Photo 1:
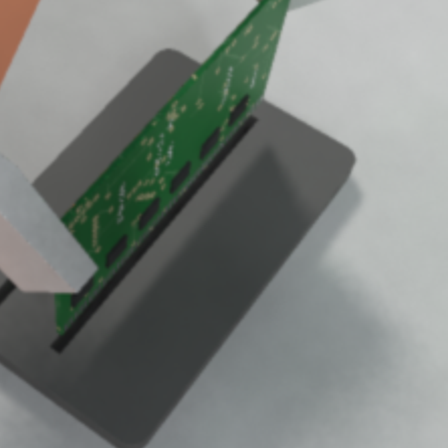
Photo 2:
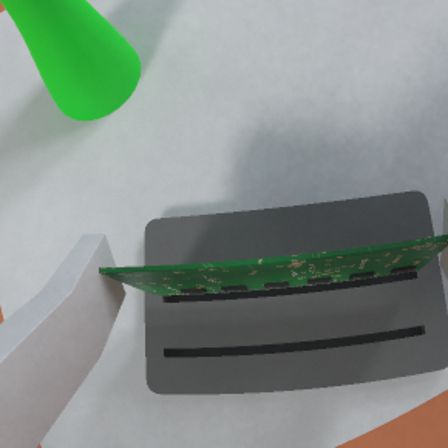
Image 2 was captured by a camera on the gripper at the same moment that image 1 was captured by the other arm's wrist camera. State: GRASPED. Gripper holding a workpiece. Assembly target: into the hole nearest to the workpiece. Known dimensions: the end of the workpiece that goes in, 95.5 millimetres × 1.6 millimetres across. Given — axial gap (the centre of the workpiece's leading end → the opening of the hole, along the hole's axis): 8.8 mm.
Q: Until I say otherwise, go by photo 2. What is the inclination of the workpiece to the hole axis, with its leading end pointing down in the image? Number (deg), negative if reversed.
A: 0
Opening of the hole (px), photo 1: (161, 225)
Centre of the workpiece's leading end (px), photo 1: (166, 208)
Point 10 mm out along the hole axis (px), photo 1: (164, 205)
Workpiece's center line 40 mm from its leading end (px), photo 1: (181, 113)
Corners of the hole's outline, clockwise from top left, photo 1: (247, 114), (257, 120), (61, 352), (50, 345)
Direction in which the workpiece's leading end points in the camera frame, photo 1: [-0.01, 0.46, 0.89]
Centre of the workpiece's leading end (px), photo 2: (285, 285)
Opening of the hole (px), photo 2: (288, 290)
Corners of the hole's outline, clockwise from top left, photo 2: (164, 293), (414, 269), (416, 278), (164, 302)
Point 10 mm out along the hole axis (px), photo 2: (286, 286)
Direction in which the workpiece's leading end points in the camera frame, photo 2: [0.13, 0.46, 0.88]
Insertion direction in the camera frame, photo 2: [0.13, 0.46, 0.88]
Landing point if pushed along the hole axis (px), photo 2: (287, 288)
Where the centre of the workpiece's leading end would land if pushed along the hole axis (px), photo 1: (164, 225)
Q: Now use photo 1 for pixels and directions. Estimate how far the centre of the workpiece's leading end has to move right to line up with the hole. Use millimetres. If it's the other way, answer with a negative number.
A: -0.7
